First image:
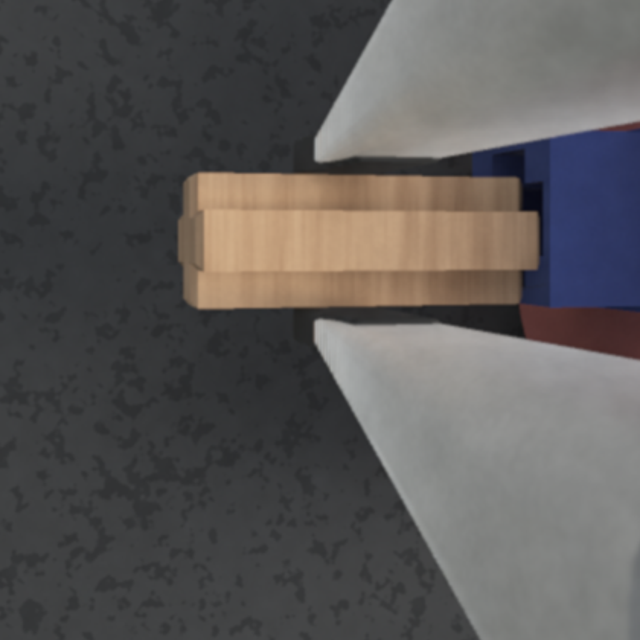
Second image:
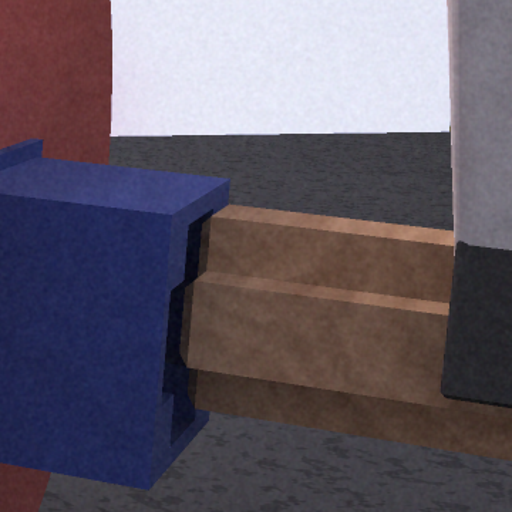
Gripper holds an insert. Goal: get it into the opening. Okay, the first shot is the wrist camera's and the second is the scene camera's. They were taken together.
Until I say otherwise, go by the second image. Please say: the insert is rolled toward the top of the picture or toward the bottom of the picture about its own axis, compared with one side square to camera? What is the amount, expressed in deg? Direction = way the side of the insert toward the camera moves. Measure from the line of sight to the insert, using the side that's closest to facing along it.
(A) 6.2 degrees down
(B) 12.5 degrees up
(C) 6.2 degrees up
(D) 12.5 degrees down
D
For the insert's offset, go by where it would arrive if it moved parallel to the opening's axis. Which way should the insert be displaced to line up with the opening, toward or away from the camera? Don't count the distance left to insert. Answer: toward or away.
toward
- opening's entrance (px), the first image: (507, 220)
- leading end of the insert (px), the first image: (512, 240)
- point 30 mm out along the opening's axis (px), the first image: (353, 219)
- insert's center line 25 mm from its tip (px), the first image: (382, 240)
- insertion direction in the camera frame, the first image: [0.97, 0.00, 0.22]
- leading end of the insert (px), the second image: (201, 303)
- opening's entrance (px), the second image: (191, 325)
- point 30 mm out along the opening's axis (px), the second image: (468, 366)
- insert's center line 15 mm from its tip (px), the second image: (334, 322)
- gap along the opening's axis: 0.0001 m
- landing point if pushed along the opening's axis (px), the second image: (200, 303)
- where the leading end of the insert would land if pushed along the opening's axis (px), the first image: (512, 240)
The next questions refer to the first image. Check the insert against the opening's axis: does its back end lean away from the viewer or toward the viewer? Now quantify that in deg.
0.0 degrees
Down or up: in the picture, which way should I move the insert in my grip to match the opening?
up
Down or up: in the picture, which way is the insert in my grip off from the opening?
down
